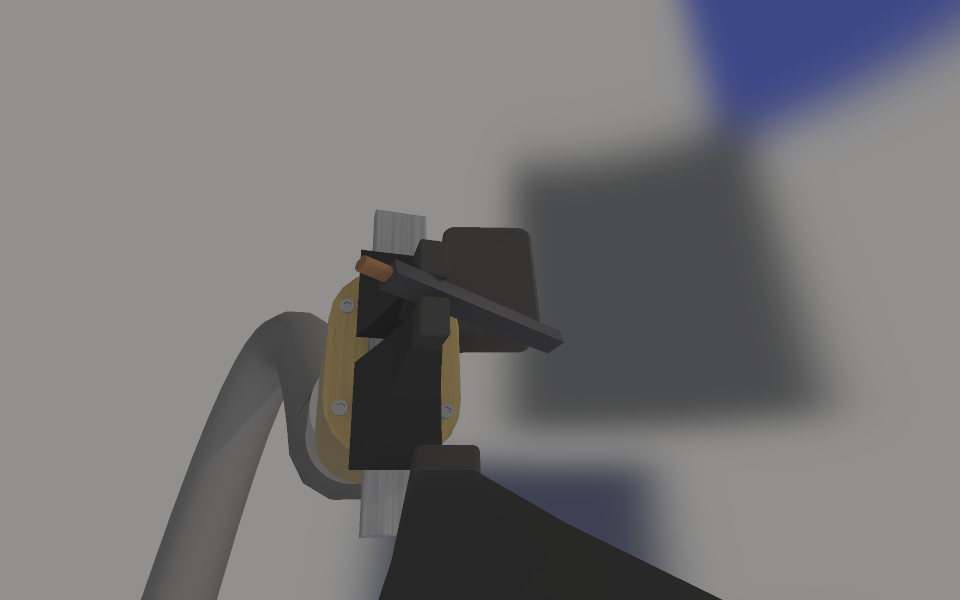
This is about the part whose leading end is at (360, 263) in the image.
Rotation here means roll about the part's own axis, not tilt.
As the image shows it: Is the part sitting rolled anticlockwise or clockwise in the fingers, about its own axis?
Anticlockwise
